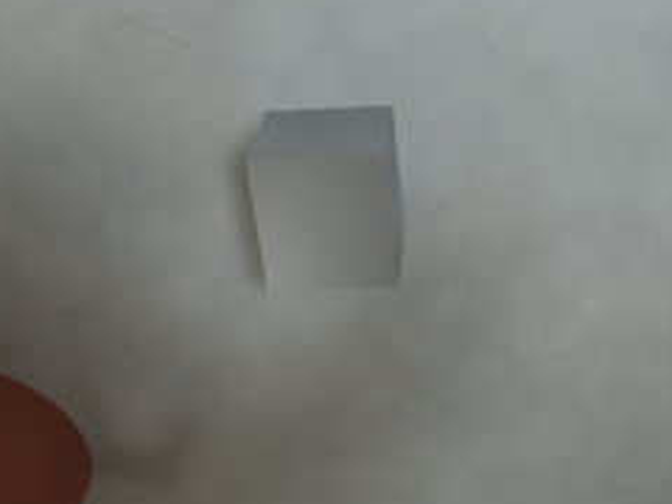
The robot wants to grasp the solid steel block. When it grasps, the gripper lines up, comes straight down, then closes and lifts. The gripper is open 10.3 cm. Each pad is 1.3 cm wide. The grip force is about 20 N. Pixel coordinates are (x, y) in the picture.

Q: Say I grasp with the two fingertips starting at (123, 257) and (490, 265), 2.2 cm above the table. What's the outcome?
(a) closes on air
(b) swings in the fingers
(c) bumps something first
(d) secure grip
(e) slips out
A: d
